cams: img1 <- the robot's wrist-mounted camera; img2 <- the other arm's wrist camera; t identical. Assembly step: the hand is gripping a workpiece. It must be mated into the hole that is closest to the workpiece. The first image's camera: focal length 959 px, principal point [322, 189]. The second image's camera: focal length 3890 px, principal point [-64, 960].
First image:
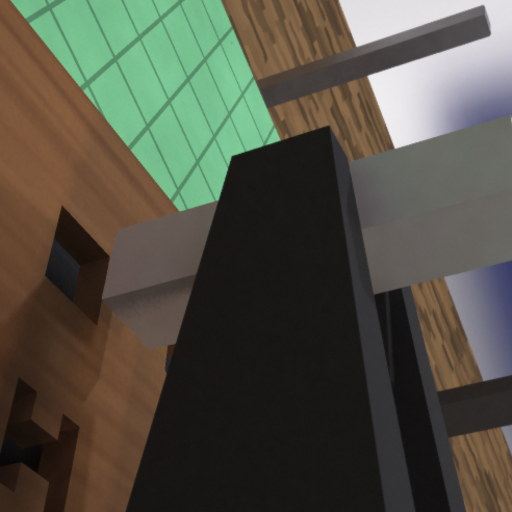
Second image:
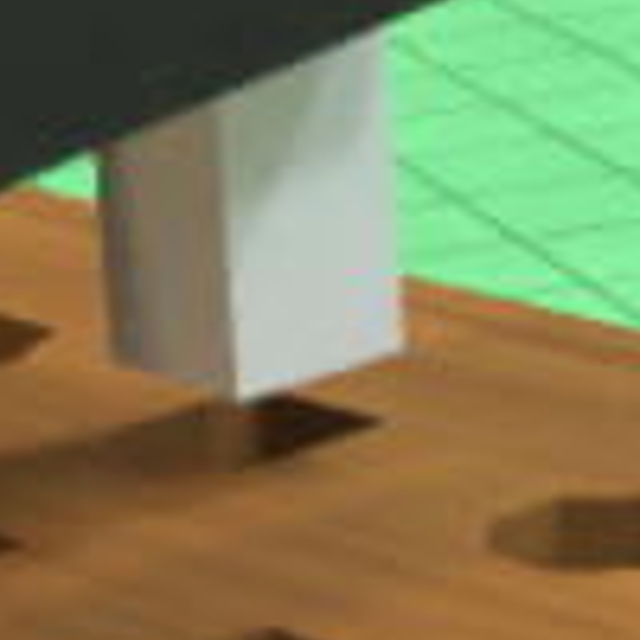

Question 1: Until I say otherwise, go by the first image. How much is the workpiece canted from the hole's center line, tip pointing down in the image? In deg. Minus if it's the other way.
0
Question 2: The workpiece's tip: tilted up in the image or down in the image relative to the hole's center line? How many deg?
0°
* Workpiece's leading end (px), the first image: [132, 289]
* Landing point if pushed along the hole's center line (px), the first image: [95, 300]
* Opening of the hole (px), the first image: [79, 265]
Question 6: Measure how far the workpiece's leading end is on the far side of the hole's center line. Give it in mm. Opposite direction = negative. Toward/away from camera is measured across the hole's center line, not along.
1.6
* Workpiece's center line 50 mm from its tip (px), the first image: [480, 196]
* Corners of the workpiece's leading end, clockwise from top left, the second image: [111, 362], [272, 313], [402, 350], [238, 402]
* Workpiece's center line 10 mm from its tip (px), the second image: [244, 191]
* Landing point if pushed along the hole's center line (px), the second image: [262, 454]
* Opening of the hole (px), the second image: [244, 428]
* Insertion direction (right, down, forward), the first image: [-0.92, 0.27, 0.28]
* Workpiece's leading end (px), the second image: [255, 356]
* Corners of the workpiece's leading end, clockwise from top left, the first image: [116, 229], [160, 281], [149, 350], [101, 299]
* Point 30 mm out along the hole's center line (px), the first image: [274, 208]
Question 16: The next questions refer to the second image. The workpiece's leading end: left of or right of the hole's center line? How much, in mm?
Right, 0.9 mm
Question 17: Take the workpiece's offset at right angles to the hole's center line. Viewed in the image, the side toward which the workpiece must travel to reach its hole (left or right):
Left
